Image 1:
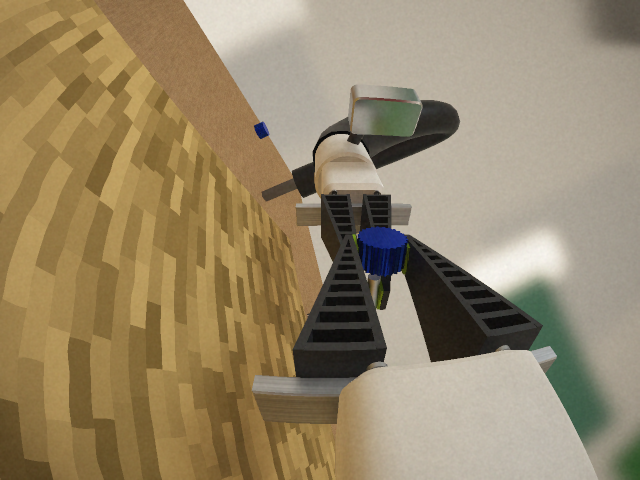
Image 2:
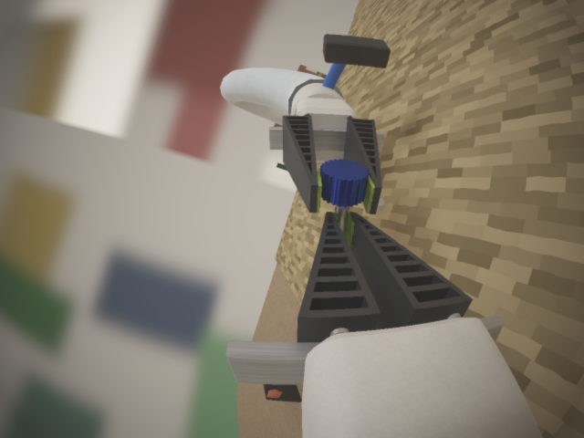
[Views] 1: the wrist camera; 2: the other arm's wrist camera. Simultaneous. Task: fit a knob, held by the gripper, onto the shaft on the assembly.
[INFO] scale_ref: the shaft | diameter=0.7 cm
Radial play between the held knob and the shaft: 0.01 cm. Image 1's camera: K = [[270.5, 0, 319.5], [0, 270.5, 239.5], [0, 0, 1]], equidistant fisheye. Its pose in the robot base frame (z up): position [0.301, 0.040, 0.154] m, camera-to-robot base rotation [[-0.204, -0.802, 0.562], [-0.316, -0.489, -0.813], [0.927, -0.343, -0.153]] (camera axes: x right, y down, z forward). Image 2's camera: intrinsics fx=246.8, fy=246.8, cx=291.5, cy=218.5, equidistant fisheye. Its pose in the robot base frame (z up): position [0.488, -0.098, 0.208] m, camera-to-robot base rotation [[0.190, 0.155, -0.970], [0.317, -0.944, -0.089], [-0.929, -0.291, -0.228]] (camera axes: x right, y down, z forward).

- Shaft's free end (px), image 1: [374, 276]
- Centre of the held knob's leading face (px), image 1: [379, 262]
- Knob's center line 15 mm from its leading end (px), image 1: [382, 237]
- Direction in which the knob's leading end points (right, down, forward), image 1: [0.01, 0.89, 0.45]
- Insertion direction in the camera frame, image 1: [0.01, 0.88, 0.47]
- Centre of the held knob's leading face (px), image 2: [341, 193]
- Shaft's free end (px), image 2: [343, 207]
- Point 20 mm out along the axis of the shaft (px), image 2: [347, 174]
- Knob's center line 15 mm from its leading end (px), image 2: [344, 169]
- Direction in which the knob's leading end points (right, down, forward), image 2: [0.00, 0.79, 0.61]
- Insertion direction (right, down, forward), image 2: [0.00, 0.81, 0.59]
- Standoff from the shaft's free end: 9 mm
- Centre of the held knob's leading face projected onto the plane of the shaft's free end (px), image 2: [339, 207]
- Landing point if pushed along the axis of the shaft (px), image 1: [378, 276]

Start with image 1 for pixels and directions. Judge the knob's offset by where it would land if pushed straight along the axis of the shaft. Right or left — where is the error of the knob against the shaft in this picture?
Right

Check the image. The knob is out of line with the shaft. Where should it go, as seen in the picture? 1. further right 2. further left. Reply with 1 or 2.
2

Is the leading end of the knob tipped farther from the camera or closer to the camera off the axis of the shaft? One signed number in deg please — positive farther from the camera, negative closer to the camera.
-1

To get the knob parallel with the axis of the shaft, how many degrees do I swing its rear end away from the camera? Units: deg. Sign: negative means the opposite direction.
-1
